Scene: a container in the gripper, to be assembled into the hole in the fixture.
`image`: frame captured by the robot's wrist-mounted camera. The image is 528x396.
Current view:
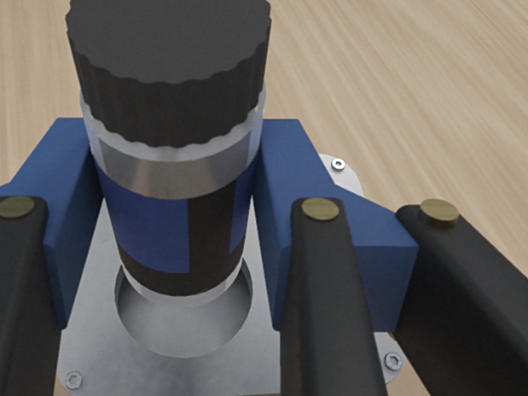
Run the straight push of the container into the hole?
Yes. It's lined up and straight, so push it straight in.
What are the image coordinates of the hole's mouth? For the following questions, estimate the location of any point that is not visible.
(183, 286)
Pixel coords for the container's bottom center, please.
(182, 253)
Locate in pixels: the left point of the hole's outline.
(114, 290)
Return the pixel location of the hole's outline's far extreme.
(181, 226)
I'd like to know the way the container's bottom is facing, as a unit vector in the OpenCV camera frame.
[0.00, 0.61, 0.79]
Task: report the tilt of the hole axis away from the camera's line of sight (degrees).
23
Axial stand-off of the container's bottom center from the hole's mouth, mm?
22.8 mm
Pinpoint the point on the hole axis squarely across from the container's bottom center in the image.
(181, 247)
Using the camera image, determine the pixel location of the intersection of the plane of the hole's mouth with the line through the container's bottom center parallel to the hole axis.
(183, 291)
